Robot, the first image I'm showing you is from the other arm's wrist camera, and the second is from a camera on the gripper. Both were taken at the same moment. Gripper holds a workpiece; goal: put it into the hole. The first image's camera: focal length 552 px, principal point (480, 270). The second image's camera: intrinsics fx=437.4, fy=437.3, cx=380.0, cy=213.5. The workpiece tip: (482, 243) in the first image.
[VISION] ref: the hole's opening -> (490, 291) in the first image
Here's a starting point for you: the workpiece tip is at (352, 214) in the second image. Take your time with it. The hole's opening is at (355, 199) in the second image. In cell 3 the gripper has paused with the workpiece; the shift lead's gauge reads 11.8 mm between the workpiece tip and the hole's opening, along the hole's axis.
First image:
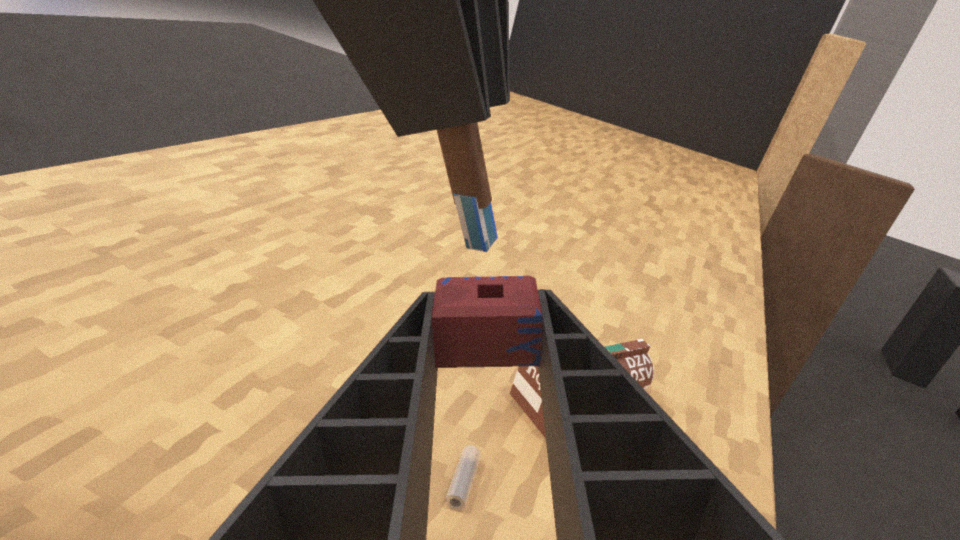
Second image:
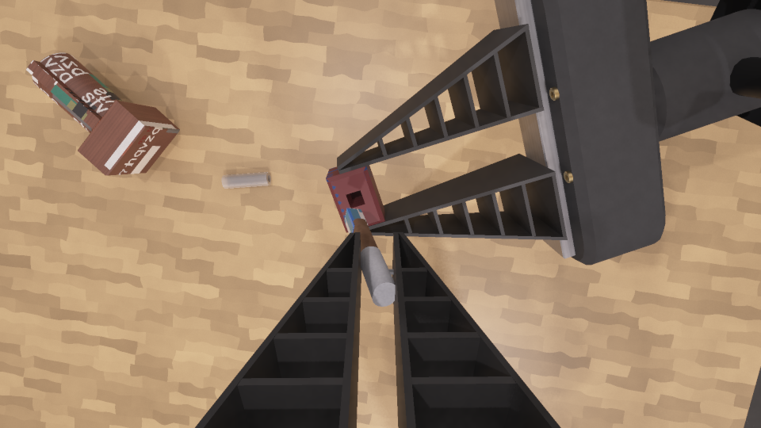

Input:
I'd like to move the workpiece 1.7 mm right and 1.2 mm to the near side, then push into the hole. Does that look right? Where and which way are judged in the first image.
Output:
No. Tilt the workpiece's back end 8.7° right and 10.8° to the far side, pivoting on its tip. Turn it 29.7° counterclockwise, as seen from its back end. Then make that move, and guide it straight in.
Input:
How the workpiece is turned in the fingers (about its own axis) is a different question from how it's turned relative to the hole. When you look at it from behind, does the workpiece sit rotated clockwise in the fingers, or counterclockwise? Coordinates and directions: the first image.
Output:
clockwise
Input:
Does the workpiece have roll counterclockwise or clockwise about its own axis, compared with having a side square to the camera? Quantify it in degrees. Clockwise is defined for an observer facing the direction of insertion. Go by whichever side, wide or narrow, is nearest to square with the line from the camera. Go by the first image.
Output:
Clockwise, 35.7°
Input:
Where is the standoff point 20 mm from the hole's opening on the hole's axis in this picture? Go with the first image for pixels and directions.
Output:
(489, 212)
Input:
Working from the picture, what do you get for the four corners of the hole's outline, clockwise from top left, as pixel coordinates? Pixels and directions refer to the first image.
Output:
(477, 284), (503, 284), (504, 297), (477, 298)
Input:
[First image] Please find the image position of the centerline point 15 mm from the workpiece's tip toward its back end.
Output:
(470, 187)
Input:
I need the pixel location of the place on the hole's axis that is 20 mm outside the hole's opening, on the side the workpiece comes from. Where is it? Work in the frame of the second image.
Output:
(353, 217)
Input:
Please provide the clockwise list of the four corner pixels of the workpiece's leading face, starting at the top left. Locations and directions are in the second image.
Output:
(346, 207), (360, 208), (358, 221), (344, 220)
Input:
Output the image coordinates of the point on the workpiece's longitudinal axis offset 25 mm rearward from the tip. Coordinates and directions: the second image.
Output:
(365, 247)
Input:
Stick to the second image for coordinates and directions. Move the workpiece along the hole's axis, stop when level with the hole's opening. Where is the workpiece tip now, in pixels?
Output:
(353, 204)
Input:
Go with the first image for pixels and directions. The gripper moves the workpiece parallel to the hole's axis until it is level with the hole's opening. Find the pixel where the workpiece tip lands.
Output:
(483, 288)
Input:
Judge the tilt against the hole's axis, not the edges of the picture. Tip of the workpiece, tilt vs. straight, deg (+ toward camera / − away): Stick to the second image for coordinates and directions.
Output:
3.2°
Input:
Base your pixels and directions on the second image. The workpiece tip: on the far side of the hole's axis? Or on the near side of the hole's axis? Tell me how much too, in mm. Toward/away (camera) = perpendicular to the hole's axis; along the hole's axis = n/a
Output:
Far side, 2.0 mm
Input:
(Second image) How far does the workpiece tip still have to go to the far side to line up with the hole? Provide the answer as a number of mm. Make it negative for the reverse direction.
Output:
-2.0
